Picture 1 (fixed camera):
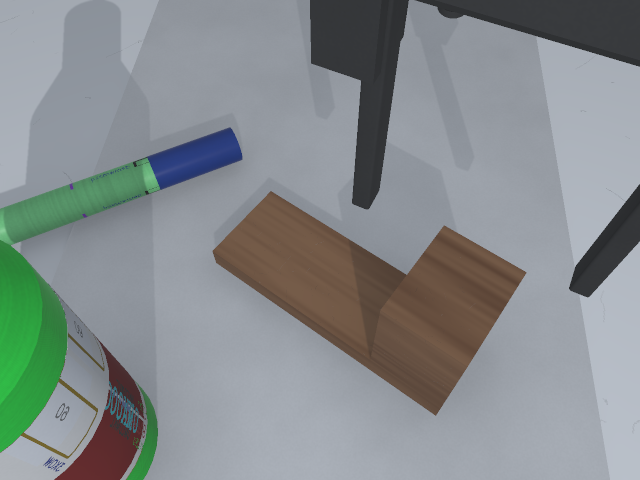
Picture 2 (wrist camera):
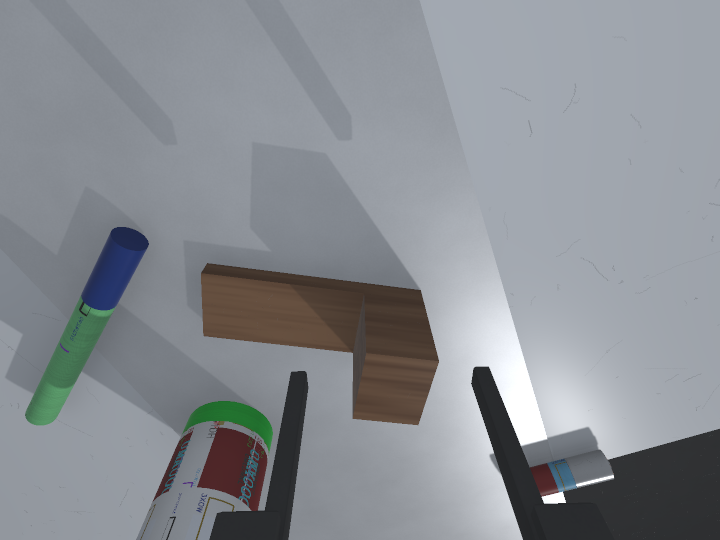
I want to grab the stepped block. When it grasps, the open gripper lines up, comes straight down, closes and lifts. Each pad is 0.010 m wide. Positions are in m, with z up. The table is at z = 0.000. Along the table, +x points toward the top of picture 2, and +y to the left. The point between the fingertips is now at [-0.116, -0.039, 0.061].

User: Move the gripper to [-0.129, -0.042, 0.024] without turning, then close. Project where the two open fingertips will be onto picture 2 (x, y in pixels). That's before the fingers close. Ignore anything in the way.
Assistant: [322, 344] and [455, 340]

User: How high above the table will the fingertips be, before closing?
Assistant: 0.024 m

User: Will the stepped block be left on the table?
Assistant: No.
